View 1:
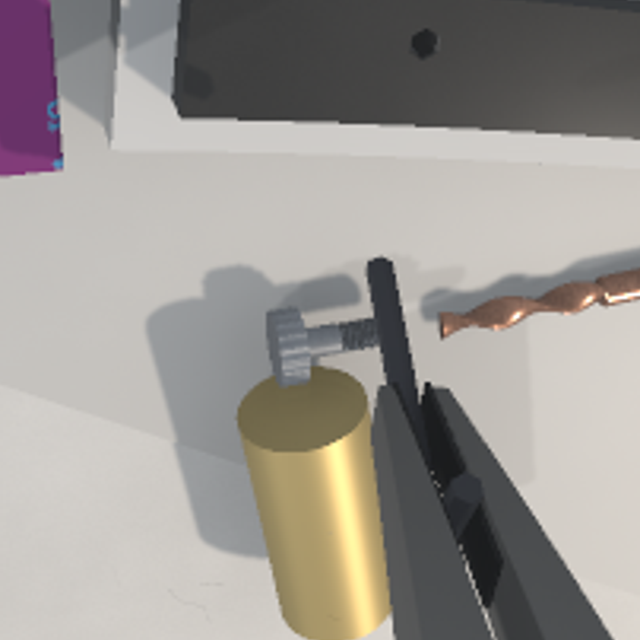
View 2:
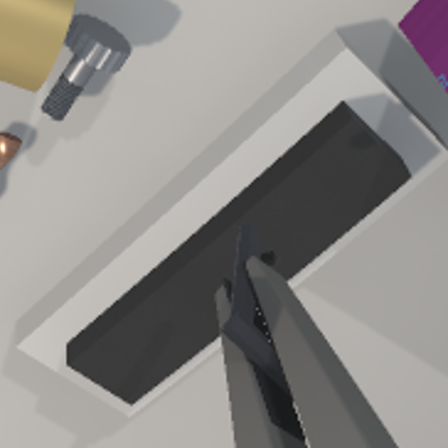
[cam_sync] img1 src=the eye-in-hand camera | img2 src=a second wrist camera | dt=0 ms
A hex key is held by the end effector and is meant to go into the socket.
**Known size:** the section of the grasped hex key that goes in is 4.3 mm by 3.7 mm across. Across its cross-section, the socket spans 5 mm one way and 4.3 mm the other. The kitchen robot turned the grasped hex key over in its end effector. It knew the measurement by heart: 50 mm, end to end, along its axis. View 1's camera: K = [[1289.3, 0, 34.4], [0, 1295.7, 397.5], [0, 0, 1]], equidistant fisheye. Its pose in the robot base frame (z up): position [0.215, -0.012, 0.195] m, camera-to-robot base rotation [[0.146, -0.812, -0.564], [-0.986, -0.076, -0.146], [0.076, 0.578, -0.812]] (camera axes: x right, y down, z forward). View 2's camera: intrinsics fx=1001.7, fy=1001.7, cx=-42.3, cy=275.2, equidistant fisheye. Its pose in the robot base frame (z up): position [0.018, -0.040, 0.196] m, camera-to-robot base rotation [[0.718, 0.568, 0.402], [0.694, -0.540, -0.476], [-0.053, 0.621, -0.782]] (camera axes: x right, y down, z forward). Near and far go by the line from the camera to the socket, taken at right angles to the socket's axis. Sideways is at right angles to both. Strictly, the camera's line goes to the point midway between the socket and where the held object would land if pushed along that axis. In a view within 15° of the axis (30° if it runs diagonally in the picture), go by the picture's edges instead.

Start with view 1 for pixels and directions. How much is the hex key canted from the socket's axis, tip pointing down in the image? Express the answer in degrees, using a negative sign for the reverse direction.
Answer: -21
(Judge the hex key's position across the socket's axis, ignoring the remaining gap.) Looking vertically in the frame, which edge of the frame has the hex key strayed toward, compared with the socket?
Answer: The bottom edge
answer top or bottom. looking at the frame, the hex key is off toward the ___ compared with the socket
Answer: bottom
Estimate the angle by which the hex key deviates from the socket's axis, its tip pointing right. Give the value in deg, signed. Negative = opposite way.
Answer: 4
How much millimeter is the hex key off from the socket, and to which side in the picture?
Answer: 12 mm to the left
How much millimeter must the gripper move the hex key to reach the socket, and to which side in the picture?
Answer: 12 mm to the right
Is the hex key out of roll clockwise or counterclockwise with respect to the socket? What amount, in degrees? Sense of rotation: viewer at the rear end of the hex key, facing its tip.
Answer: Unclear from this view: somewhere between 10 degrees clockwise and 20 degrees counterclockwise. A closer look or another angle would help.
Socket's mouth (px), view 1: (424,44)
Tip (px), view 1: (378,264)
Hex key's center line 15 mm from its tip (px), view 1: (394,346)
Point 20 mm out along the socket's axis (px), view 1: (470,92)
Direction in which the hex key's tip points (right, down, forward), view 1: [0.01, -0.83, 0.56]
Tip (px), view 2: (248,232)
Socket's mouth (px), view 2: (268,260)
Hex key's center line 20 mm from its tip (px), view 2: (245,268)
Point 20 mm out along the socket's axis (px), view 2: (285,315)
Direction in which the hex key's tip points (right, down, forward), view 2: [0.29, -0.36, 0.89]
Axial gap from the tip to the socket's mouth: 24 mm
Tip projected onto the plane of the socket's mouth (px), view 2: (228,167)
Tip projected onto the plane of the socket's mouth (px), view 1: (334,190)
